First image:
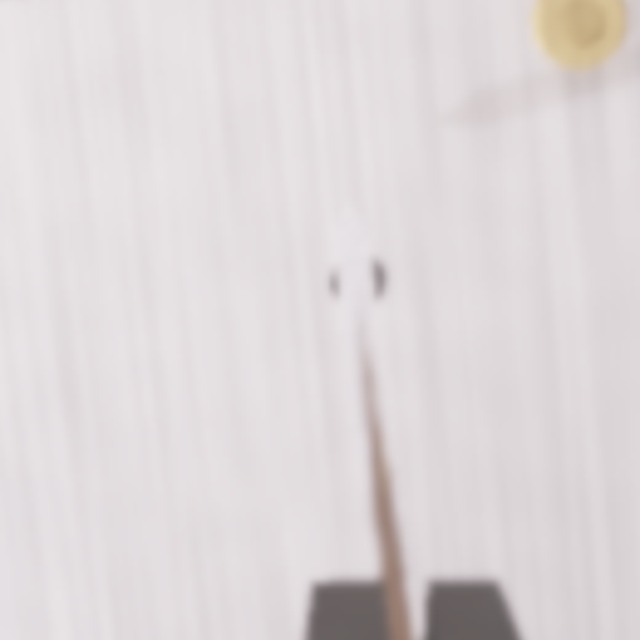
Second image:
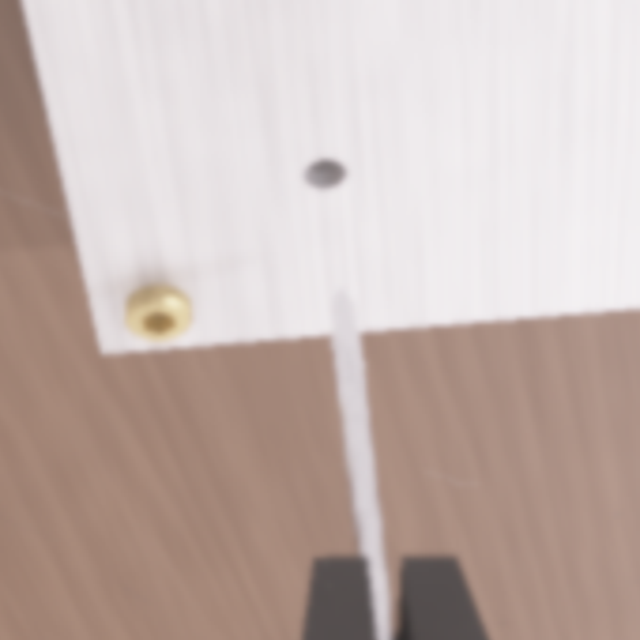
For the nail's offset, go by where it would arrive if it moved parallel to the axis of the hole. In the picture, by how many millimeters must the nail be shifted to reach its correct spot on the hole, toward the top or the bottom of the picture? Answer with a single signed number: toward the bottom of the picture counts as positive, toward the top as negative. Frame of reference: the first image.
+5.3 mm
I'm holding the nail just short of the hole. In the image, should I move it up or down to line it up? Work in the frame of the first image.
down
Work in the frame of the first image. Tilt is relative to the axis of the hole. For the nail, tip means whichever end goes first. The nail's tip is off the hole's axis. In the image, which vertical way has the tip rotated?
Up
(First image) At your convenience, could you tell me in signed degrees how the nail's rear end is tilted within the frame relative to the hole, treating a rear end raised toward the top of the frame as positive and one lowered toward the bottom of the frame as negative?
-22°
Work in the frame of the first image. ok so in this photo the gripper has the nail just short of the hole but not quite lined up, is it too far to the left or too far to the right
too far to the left
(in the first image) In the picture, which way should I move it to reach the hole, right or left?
right
